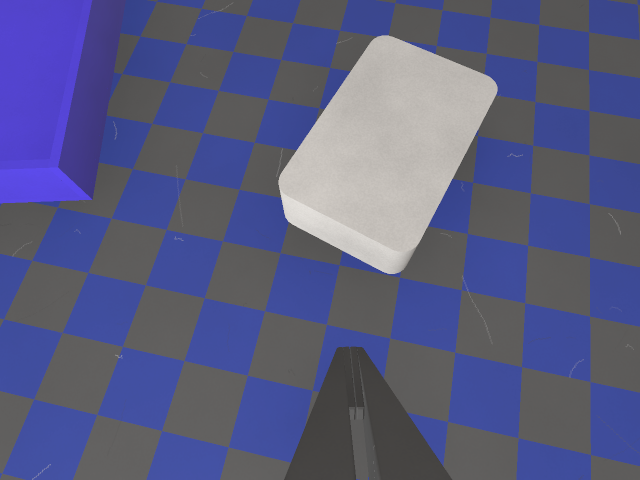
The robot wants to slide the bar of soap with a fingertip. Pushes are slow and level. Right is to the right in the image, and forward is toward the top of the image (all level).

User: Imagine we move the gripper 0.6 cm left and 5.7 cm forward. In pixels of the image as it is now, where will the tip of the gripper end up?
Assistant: (332, 214)

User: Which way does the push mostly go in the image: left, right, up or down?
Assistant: up

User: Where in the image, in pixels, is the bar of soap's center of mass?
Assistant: (388, 150)

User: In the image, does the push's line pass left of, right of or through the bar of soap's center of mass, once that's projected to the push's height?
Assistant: Left of it

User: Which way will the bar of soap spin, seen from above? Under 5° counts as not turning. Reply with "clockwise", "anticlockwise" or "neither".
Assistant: clockwise

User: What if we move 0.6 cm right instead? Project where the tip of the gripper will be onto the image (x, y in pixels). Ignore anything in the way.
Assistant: (365, 351)

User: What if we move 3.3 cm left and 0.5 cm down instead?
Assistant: (263, 353)
